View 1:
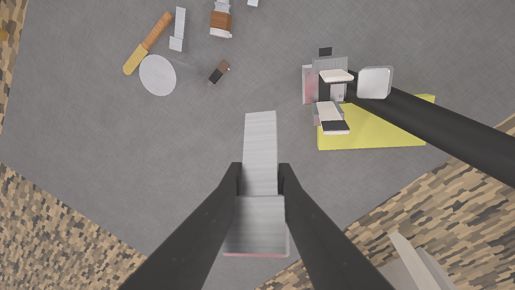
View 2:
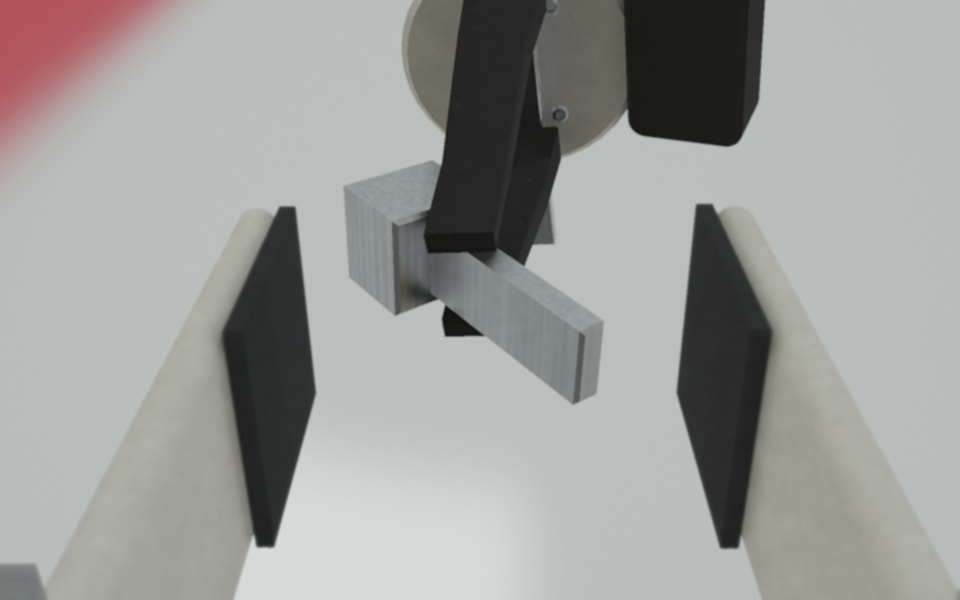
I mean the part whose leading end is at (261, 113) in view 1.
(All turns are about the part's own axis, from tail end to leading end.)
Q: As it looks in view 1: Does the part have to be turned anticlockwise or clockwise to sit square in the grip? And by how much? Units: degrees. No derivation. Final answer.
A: 11° clockwise
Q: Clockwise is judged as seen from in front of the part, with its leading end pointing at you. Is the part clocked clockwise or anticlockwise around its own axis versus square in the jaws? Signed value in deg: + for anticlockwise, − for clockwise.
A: -11
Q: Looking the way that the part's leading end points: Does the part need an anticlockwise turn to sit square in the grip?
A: no
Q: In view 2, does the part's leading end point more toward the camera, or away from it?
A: toward
